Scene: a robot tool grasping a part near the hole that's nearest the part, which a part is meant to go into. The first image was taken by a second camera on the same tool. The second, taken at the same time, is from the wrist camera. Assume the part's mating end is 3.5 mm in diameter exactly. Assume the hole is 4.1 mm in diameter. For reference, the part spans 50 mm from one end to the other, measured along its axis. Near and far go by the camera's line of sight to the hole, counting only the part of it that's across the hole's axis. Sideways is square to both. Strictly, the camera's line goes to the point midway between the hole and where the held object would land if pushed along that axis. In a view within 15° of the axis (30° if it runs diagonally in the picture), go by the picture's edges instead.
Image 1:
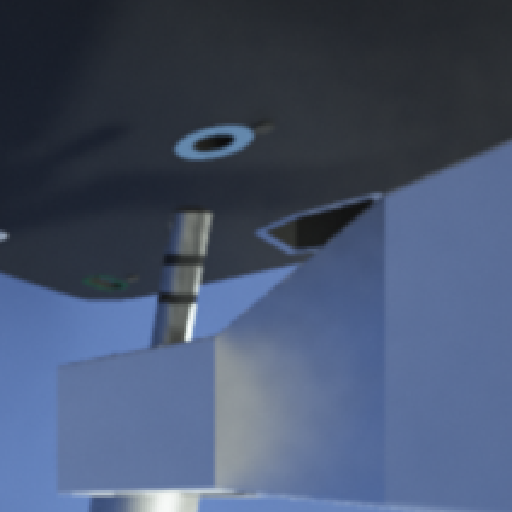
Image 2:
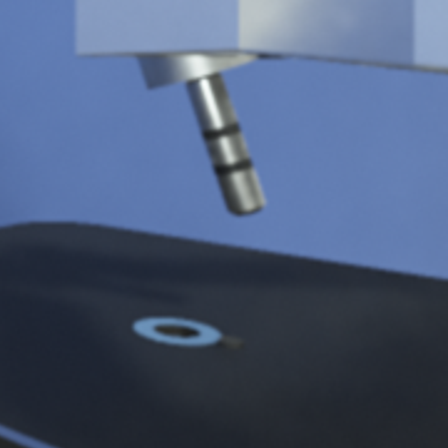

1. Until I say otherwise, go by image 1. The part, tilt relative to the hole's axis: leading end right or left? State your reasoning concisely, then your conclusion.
Leading end at x=192, y=207
20 mm back along its center line: x=156, y=418
If it were straight, that would be at x=192, y=421
The difference has a component of 36.9 px left
At about 11.16 px/mm, that's 36.9 / 11.16 = 3.3 mm
Its rear end leans asin(3.3 / 20) = 9° that way, so its leading end points right
=> Right

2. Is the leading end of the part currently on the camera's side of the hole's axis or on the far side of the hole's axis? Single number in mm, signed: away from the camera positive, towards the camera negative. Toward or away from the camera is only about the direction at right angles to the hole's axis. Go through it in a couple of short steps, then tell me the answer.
Image 1: leading end at x=192, y=207, hole at x=213, y=142
Image 2: leading end at x=248, y=212, hole at x=176, y=331
Let g be the gap along the axis, d the offset away from image 1's camera, and s the offset to the right in image 1
s ≈ -1.9 mm
In image 1 it looks 5.3 mm out along the axis: 0.92 g + 0.39 d = 5.3
In image 2 it looks 6.4 mm across the axis (right is positive): -0.77 d + 0.64 s = 6.4
Solving: g = 10.0 mm, d = -9.9 mm
=> -9.9

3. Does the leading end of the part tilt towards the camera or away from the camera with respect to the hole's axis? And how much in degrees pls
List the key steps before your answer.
If it were straight, the part would be seen about 70° from end-on
It's seen about 85° from end-on
Its rear end leans 85 - 70 = 15° away from the camera, so its leading end points towards the camera
=> 15 degrees towards
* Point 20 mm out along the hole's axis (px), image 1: x=213, y=334
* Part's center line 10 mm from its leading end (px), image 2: x=214, y=113
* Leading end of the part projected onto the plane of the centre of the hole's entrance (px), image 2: x=248, y=315
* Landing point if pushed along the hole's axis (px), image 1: x=192, y=101
